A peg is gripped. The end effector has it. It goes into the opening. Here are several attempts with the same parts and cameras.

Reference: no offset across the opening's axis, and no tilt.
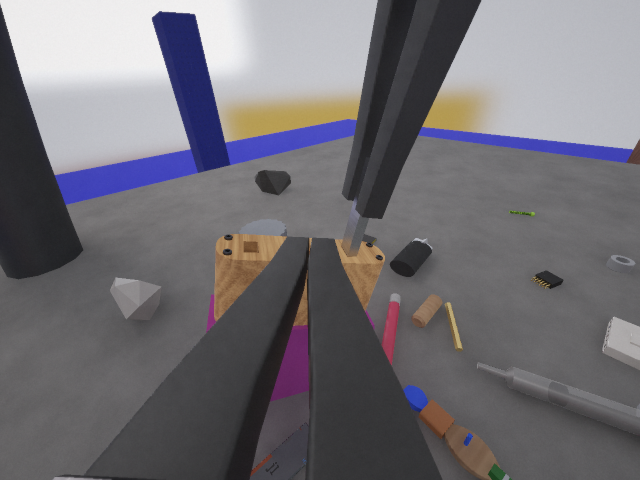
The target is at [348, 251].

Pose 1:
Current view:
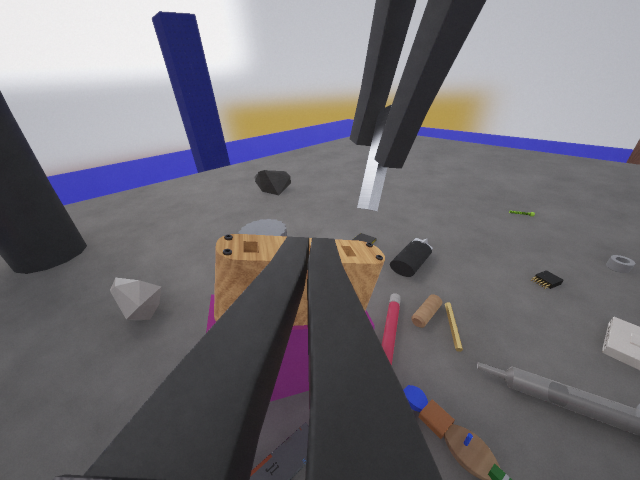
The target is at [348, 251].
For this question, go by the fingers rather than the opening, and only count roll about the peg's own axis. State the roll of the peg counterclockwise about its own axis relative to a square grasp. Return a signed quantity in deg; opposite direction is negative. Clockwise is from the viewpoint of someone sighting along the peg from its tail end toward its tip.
-7
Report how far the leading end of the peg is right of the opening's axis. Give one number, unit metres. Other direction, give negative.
+0.0028
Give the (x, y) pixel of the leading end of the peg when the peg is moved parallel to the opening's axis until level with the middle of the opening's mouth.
[353, 251]

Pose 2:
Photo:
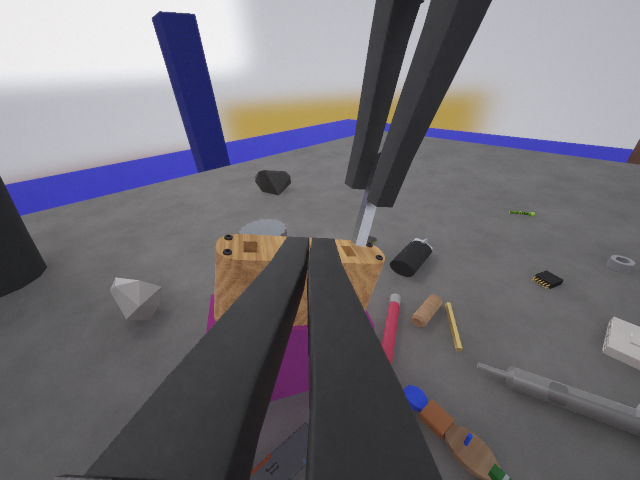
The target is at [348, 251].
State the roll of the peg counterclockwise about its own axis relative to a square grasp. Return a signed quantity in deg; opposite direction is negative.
-24
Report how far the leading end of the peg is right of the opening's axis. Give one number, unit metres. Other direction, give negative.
+0.0038
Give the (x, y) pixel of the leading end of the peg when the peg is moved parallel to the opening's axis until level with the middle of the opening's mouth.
[355, 250]

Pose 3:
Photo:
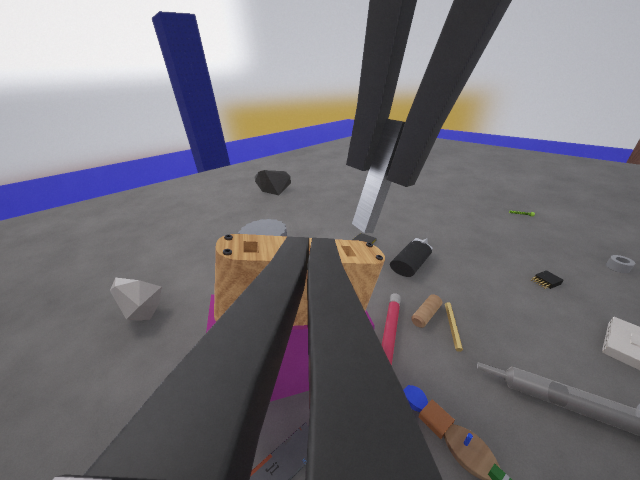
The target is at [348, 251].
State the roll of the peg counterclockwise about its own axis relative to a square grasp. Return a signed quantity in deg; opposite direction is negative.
-25
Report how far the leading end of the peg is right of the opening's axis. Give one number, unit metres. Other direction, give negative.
+0.0033
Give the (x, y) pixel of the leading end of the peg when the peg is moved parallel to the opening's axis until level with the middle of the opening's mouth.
[352, 258]

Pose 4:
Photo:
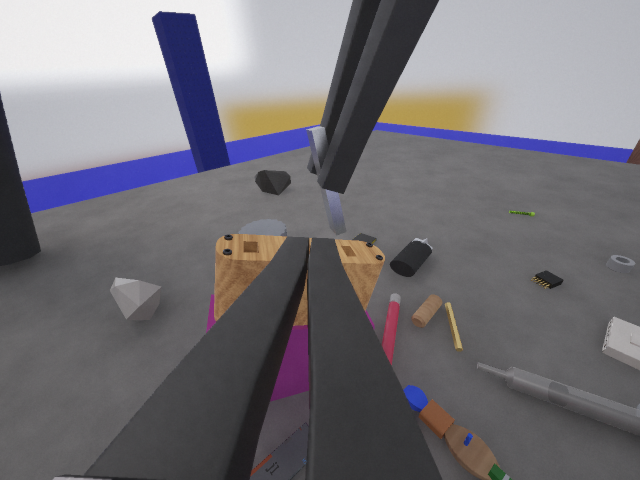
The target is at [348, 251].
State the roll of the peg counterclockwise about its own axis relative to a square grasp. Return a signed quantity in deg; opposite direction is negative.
+3
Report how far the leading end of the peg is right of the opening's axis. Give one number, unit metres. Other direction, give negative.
-0.0088
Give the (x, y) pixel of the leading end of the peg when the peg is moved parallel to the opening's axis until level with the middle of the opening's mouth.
[332, 250]

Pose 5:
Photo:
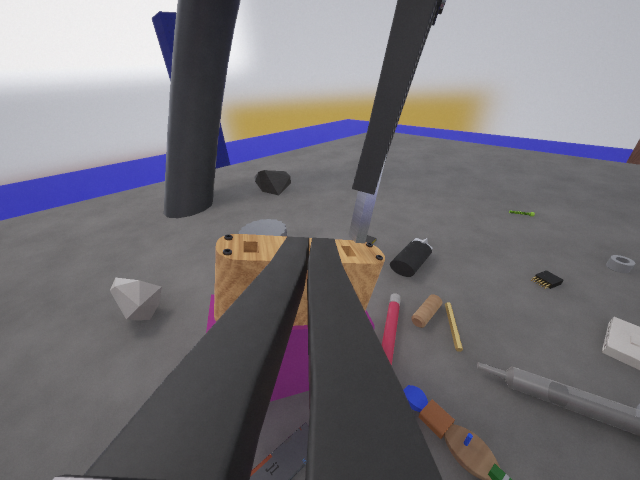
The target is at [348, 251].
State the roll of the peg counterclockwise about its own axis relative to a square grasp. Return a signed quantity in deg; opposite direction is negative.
+30
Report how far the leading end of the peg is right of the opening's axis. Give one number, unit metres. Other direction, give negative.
+0.0022
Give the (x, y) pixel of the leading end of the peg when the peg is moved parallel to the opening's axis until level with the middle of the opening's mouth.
[353, 249]

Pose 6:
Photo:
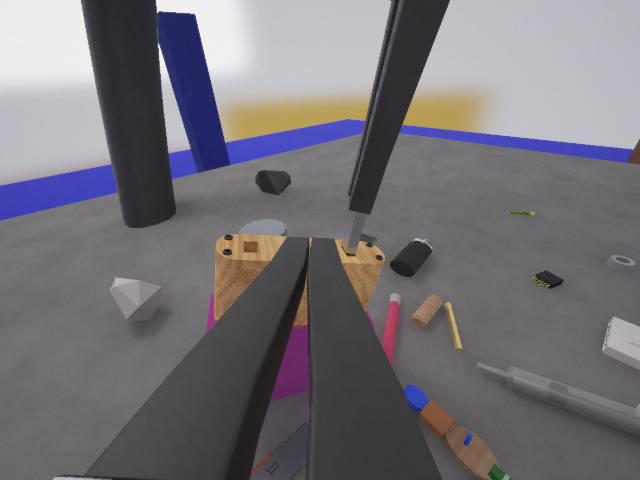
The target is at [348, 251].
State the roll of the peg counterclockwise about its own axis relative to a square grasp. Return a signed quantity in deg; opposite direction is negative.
+14
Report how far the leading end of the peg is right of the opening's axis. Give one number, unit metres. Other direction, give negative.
-0.0007
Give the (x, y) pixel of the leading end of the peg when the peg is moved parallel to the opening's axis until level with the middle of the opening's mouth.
[347, 249]
